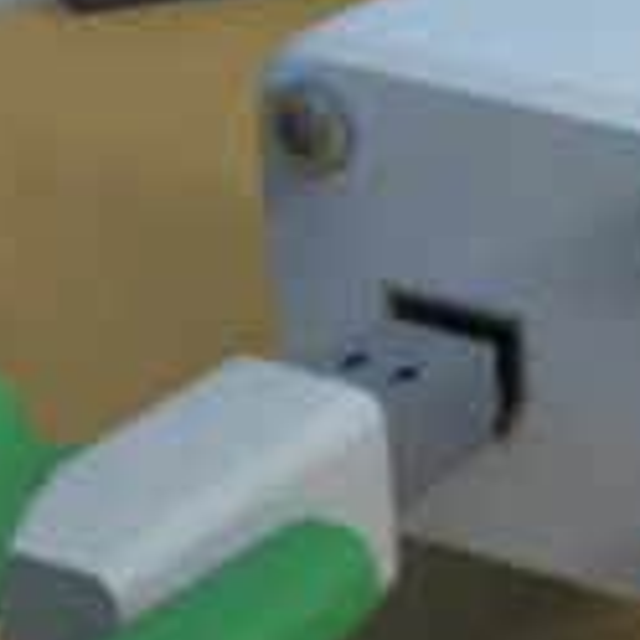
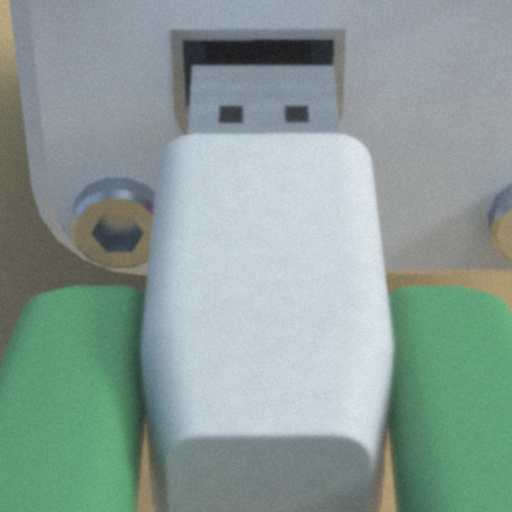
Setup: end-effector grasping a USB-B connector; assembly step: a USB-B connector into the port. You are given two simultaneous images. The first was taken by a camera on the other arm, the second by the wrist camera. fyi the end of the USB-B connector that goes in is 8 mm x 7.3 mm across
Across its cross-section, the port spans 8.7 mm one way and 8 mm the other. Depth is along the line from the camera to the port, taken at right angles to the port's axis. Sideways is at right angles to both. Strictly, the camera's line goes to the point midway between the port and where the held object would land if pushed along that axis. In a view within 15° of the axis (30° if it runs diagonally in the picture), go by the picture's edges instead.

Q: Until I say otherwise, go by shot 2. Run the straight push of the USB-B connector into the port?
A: Yes. It's lined up and straight, so slide it straight in.
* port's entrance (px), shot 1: (456, 367)
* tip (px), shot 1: (442, 384)
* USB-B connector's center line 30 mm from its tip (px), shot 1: (98, 621)
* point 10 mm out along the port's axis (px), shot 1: (354, 437)
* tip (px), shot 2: (263, 119)
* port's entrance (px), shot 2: (258, 100)
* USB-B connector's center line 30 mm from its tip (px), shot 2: (267, 478)
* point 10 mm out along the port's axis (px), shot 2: (259, 193)
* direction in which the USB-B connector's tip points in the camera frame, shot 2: [-0.01, -0.64, 0.77]
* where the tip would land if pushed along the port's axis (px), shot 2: (263, 104)
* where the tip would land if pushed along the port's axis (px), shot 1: (460, 372)
